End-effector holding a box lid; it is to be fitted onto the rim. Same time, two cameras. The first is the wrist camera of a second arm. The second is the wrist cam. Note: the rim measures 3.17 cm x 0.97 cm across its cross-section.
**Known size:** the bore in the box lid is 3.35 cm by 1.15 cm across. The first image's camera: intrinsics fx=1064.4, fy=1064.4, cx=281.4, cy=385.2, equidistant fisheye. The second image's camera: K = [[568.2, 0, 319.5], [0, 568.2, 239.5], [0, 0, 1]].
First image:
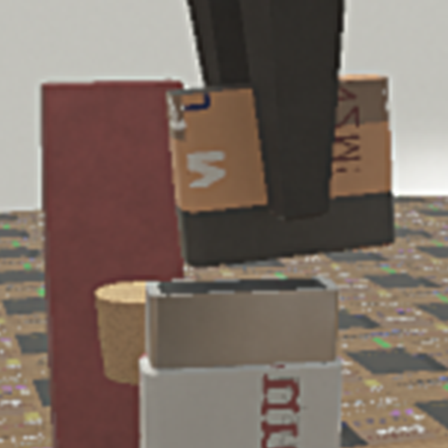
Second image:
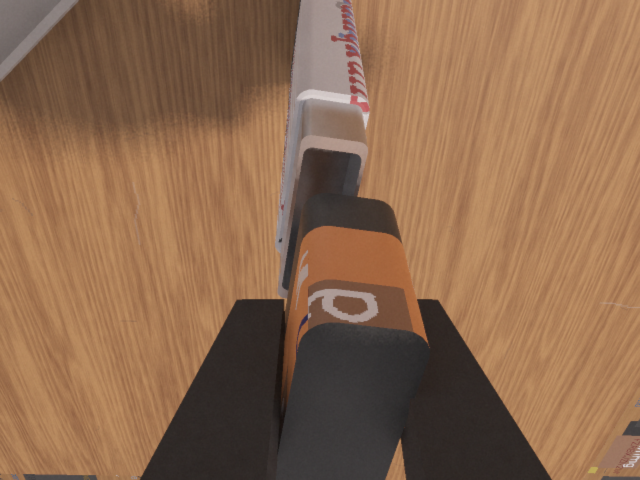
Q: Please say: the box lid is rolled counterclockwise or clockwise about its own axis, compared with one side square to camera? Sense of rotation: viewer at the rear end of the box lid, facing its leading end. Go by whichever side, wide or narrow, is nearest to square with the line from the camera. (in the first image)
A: counterclockwise
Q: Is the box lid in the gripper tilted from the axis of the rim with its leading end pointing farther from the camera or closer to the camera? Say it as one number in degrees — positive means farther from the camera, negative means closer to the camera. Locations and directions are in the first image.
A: 1
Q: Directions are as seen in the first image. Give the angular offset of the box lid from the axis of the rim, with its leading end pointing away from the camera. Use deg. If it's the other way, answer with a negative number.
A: 1
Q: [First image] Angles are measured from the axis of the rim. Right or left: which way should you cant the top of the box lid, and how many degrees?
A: Right, 5 degrees
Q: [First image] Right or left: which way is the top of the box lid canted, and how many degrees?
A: Left, 5 degrees
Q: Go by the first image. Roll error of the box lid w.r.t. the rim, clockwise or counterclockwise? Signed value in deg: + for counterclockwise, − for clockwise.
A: 0
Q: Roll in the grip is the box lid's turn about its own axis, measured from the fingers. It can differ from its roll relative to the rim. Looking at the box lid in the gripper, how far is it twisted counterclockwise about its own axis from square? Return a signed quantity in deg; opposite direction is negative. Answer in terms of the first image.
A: -9
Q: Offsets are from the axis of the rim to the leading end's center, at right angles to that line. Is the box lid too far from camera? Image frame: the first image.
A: Yes
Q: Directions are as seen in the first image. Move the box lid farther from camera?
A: No
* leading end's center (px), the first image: (288, 248)
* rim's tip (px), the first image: (241, 285)
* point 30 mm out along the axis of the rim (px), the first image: (244, 105)
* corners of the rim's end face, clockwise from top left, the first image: (144, 282), (326, 276), (341, 289), (150, 296)
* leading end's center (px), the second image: (331, 293)
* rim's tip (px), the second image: (318, 228)
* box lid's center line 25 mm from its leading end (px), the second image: (338, 419)
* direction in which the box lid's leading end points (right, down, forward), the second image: [-0.02, -0.54, 0.84]
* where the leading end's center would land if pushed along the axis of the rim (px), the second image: (331, 271)
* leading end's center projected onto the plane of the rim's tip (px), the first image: (287, 279)
